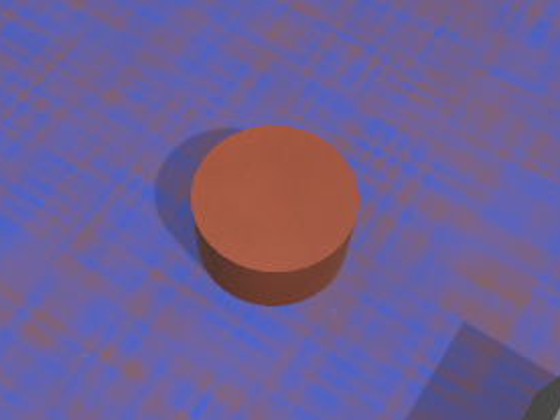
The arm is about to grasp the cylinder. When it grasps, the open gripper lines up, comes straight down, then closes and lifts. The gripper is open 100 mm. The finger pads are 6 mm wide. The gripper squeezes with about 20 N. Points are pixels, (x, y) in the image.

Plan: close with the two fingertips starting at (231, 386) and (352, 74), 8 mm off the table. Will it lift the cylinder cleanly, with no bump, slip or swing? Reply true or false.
true
